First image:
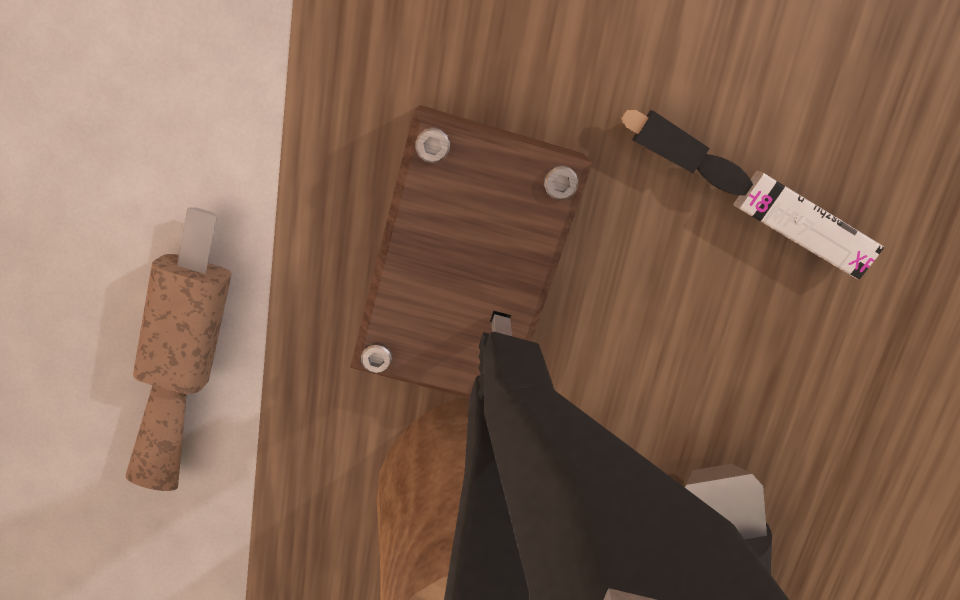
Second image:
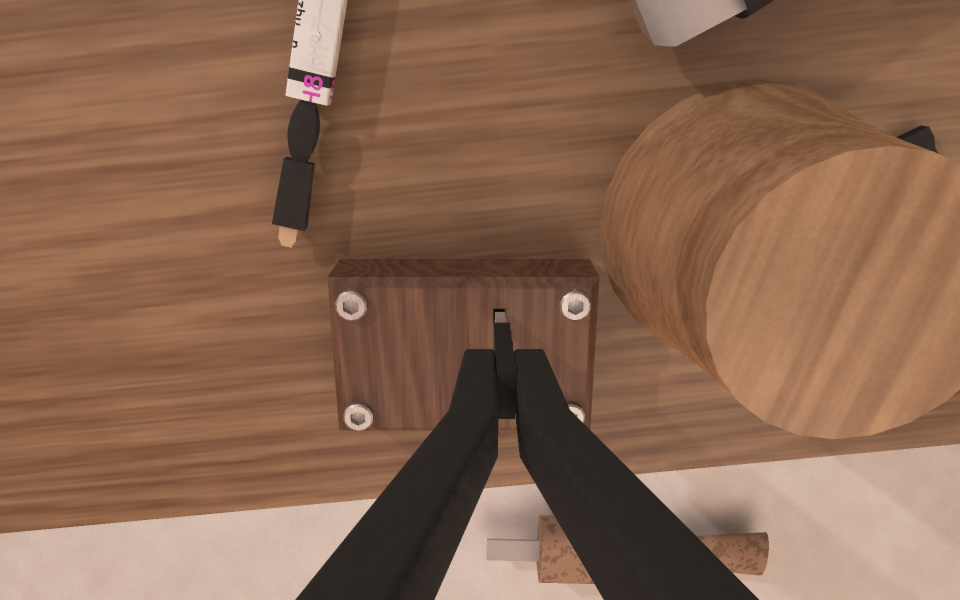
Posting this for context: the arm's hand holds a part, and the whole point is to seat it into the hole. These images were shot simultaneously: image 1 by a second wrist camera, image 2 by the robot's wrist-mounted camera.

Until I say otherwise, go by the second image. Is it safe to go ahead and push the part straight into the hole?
Yes. It's lined up and straight, so slide it straight in.
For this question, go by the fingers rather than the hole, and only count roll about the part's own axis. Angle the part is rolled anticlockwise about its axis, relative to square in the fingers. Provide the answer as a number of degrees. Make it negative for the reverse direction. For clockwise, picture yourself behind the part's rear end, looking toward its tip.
0
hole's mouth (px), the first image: (500, 318)
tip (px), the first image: (500, 320)
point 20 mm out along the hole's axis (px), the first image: (503, 355)
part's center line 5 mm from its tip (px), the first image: (501, 329)
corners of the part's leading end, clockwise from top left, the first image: (494, 313), (510, 318), (507, 327), (491, 323)
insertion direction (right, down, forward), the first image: [0.00, -0.33, 0.95]
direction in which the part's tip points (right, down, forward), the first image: [0.00, -0.33, 0.95]
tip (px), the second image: (499, 319)
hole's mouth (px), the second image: (499, 317)
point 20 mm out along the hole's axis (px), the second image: (502, 353)
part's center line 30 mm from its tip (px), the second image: (504, 379)
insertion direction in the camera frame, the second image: [0.00, -0.33, 0.95]
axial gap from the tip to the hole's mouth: 1.3 mm
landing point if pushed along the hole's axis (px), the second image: (499, 317)
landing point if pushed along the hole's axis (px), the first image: (500, 318)
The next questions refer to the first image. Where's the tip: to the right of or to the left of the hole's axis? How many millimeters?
0.0 mm
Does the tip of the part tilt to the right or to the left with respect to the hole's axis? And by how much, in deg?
0 deg
